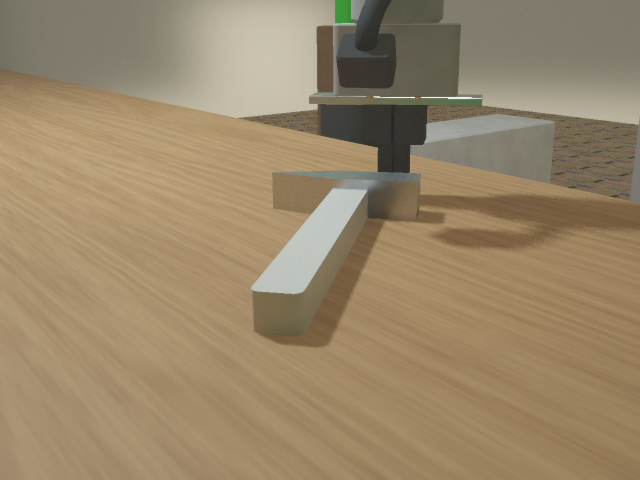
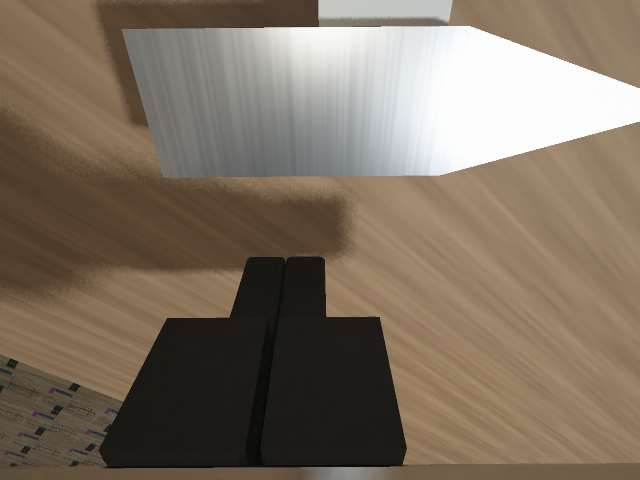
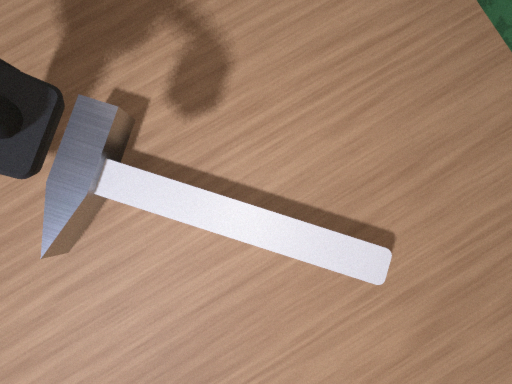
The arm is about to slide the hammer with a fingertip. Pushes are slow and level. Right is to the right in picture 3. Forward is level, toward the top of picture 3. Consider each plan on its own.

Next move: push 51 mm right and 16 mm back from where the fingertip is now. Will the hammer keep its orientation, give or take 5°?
No.

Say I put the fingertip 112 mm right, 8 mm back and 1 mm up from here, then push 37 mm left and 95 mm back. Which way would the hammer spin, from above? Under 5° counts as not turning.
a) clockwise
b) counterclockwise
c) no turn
a

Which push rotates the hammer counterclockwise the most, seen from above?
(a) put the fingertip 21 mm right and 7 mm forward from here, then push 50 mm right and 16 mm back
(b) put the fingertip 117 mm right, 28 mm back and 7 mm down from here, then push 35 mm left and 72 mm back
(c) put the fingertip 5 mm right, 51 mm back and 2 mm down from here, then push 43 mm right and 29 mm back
(c)

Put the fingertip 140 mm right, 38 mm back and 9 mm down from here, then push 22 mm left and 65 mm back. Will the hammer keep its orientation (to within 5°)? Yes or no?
No

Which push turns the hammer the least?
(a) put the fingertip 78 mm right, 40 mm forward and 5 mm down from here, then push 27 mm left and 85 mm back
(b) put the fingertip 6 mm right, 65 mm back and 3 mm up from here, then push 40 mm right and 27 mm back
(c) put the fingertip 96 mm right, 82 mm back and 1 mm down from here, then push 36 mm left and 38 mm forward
(a)

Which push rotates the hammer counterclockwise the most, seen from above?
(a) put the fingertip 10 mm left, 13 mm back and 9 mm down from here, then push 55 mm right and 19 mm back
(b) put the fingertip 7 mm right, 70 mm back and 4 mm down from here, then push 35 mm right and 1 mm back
(b)
